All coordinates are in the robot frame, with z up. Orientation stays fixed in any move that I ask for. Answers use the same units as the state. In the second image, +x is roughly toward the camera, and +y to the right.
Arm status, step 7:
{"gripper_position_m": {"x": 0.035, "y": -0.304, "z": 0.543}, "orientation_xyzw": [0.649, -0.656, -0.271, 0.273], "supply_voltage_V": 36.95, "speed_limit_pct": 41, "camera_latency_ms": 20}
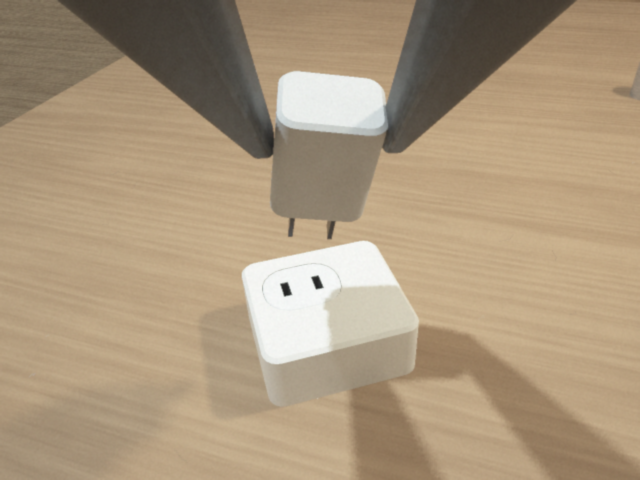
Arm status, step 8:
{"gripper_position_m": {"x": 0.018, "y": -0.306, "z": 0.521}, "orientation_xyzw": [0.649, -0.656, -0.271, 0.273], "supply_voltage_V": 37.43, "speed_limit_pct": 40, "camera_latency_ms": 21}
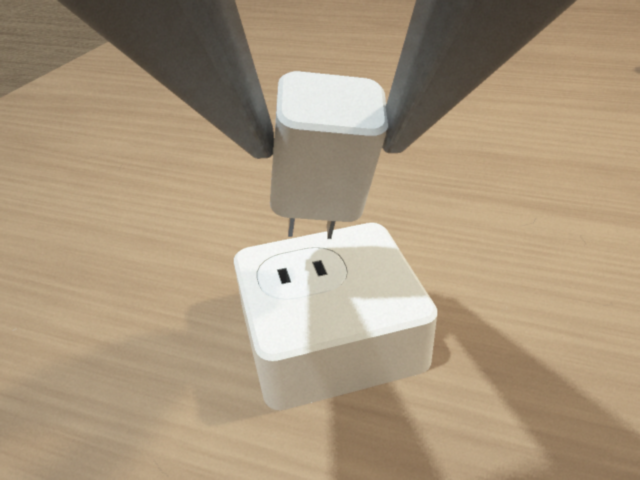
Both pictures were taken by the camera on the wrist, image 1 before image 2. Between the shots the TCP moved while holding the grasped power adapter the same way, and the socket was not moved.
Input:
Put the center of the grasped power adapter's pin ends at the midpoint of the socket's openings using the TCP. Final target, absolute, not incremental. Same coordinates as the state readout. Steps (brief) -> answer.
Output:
Now at {"x": 0.018, "y": -0.306, "z": 0.521}
Move by {"x": 0.001, "y": -0.004, "z": -0.017}
x: 0.018 + 0.001 = 0.019
y: -0.306 - 0.004 = -0.310
z: 0.521 - 0.017 = 0.504
Answer: {"x": 0.019, "y": -0.310, "z": 0.504}

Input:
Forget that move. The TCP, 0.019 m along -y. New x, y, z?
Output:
{"x": 0.018, "y": -0.325, "z": 0.521}
